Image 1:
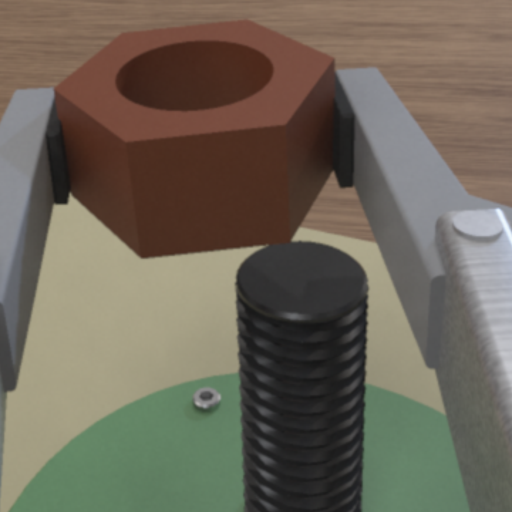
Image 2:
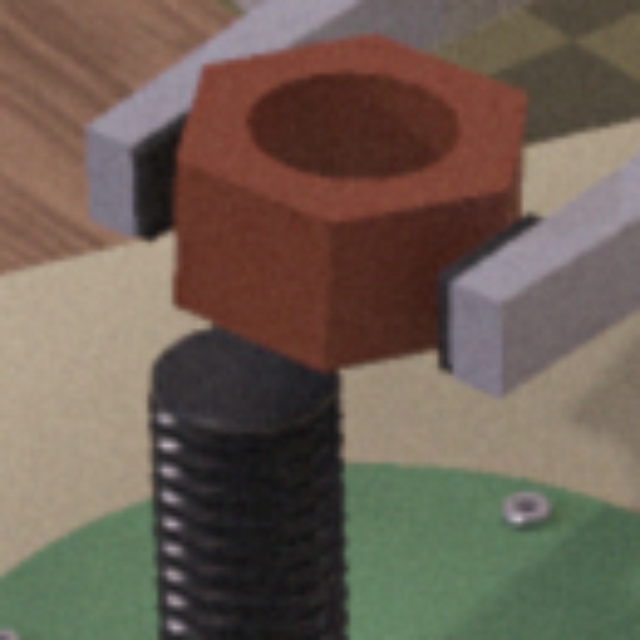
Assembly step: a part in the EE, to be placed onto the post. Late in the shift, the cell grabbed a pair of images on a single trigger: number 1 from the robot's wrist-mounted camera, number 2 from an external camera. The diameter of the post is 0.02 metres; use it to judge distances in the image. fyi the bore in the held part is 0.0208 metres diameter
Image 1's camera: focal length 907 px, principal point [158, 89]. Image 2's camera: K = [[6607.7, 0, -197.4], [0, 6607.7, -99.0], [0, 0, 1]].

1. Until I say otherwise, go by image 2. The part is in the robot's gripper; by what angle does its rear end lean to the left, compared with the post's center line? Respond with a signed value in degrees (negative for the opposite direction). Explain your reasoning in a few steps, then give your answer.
Lower end at [347, 274]
10 mm back along its center line: [351, 187]
If it were straight, that would be at [345, 188]
The difference has a component of 5.9 px to the right
At about 10.29 px/mm, that's 5.9 / 10.29 = 0.6 mm
Its rear end leans asin(0.6 / 10) = 3° that way, so its lower end points to the left
Final answer: -3

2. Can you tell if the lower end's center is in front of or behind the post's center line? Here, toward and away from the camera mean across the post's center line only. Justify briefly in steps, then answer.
Image 2: lower end at [347, 274], post at [244, 371]
Image 1: lower end at [203, 182], post at [301, 275]
Let g be the gap along the axis, d the offset away from image 2's camera, and s the offset to the right in image 2
s ≈ 10.6 mm
In image 2 it looks 9.2 mm out along the axis: 0.83 g + 0.56 d - 0.01 s = 9.2
In image 1 it looks 12.3 mm out along the axis: 0.81 g - 0.38 d - 0.44 s = 12.3
Solving: g = 17.0 mm, d = -8.5 mm
Final answer: in front

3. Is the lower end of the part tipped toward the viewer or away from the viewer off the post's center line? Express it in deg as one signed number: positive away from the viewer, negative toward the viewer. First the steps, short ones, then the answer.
If it were straight, the part would be seen about 57° from end-on
It's seen about 58° from end-on
Its rear end leans 58 - 57 = 1° away from the viewer, so its lower end points toward the viewer
Final answer: -1
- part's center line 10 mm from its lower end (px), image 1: [198, 119]
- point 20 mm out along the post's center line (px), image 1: [300, 154]
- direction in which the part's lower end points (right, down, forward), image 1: [0.10, 0.89, 0.45]
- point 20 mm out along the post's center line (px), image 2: [237, 203]
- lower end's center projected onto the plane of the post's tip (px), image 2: [351, 416]
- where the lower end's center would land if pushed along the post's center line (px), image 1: [209, 282]

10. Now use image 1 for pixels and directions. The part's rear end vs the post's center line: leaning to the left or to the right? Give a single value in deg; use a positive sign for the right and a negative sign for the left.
-1

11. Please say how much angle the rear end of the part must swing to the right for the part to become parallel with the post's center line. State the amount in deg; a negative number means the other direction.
+1
